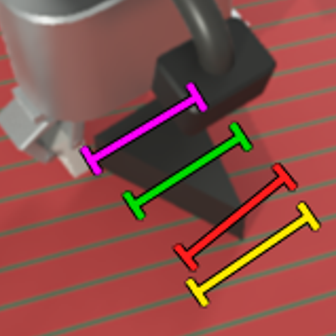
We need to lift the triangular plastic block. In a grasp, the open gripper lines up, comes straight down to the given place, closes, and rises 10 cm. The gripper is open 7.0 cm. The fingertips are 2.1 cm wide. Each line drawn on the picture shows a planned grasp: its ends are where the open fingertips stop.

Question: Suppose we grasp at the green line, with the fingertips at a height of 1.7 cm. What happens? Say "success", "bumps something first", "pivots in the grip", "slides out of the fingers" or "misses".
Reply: success
